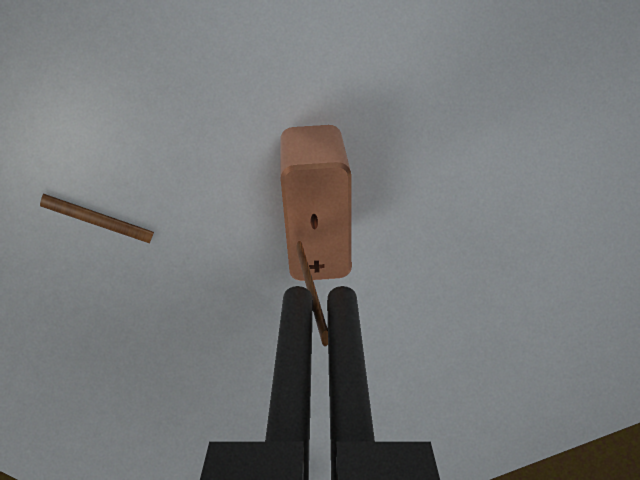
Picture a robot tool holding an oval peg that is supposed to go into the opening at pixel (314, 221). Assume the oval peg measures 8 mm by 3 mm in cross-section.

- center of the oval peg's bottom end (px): (299, 248)
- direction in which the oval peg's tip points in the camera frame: [-0.20, -0.56, 0.80]

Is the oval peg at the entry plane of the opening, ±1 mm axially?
no
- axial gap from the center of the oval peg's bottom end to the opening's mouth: 5.8 mm
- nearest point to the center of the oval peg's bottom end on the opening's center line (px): (315, 229)
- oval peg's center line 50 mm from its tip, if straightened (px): (304, 330)
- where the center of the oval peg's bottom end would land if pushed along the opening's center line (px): (299, 240)

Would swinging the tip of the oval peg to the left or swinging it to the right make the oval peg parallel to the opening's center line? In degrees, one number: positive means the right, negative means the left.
+8

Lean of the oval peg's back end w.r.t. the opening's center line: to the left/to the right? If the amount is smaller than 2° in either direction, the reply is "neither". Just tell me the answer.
right

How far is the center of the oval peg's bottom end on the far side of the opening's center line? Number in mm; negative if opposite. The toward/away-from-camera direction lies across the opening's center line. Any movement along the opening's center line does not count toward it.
+9.6

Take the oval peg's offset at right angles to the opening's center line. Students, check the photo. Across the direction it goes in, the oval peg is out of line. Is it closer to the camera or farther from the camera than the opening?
Farther

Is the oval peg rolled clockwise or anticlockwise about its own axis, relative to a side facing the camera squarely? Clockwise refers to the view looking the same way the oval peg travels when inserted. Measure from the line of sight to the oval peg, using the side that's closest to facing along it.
clockwise

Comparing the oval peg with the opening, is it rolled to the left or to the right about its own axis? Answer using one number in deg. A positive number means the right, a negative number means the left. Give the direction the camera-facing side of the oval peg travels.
+2
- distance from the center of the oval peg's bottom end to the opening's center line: 12.1 mm
